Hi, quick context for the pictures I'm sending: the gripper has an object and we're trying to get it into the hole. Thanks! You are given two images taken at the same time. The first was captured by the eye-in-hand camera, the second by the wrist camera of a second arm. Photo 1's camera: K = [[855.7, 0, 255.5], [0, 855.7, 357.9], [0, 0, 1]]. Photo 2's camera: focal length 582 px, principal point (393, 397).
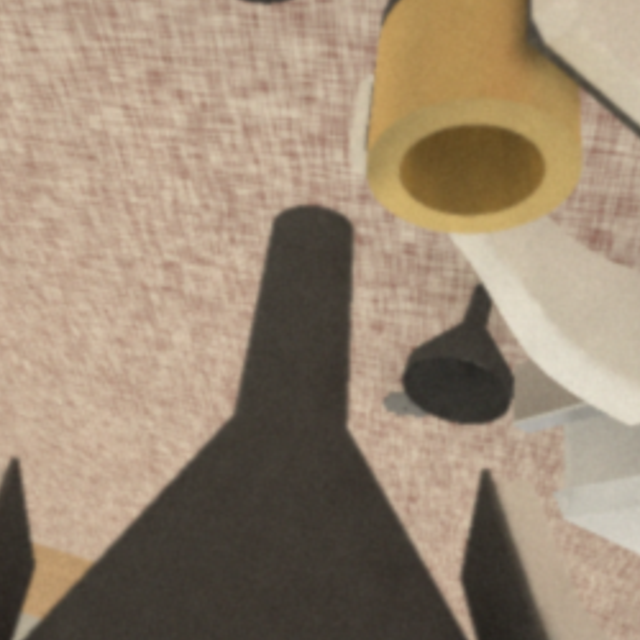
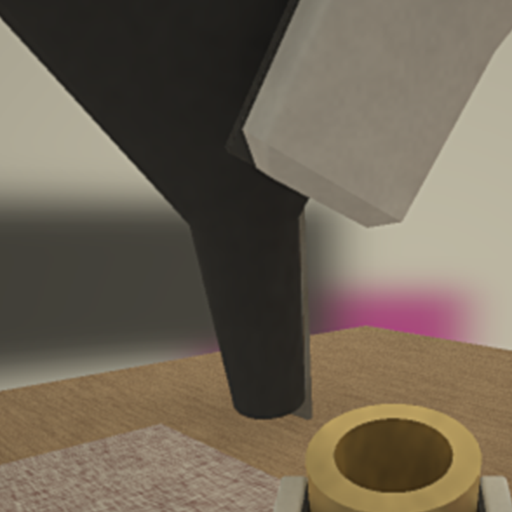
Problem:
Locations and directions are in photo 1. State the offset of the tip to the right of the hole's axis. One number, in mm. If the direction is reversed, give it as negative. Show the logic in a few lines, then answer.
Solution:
Tip at (313, 229), hole at (470, 173)
Gap along the axis ≈ 3.5 mm
Pushed straight in, it lands at (316, 207)
Its miss has a component of 150.8 px left
Scale that way ≈ 8.26 px/mm
Offset = 150.8 / 8.26 = 18.3 mm
Answer: -18.3
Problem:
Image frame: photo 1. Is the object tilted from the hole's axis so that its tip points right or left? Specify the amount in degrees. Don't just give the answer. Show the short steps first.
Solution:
Tip at (313, 229)
30 mm back along its center line: (286, 453)
If it were straight, that would be at (283, 452)
The difference has a component of 3.2 px right
At about 8.96 px/mm, that's 3.2 / 8.96 = 0.4 mm
Its tail end leans asin(0.4 / 30) = 1° that way, so its tip points left
Answer: 1° left
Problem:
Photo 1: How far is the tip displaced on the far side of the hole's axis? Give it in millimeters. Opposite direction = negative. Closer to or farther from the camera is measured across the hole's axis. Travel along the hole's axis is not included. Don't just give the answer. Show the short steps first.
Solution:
Photo 1: tip at (313, 229), hole at (470, 173)
Photo 2: tip at (269, 399), hole at (393, 452)
Let g be the gap along the axis, d the offset away from photo 1's camera, and s the offset to the right in photo 1
s ≈ -18.3 mm
In photo 1 it looks 6.7 mm out along the axis: 0.78 g + 0.62 d + 0.07 s = 6.7
In photo 2 it looks 7.9 mm out along the axis: 0.78 g - 0.41 d - 0.47 s = 7.9
Solving: g = 3.5 mm, d = 8.4 mm
Answer: 8.4
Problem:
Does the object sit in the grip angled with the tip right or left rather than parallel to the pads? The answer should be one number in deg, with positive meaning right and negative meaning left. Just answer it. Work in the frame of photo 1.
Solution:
6
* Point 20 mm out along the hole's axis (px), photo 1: (465, 323)
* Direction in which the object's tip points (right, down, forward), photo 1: [0.13, -0.89, 0.43]
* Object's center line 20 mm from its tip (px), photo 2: (251, 270)
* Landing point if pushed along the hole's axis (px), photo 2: (272, 418)
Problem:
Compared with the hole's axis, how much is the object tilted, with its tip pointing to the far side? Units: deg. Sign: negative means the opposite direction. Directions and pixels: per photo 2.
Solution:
1
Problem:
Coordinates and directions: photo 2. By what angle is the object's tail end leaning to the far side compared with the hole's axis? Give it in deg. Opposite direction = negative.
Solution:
-1
